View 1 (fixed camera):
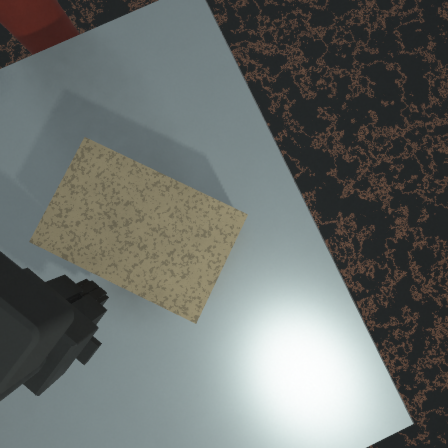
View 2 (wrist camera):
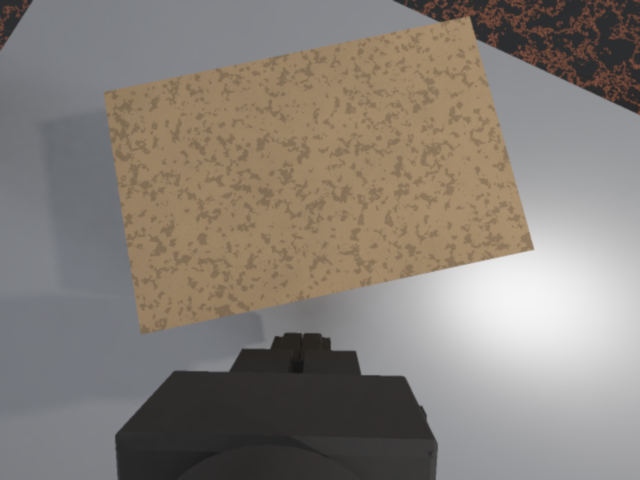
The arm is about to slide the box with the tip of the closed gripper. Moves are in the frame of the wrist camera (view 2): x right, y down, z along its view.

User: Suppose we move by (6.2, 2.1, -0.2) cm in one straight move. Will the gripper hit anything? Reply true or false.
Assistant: false
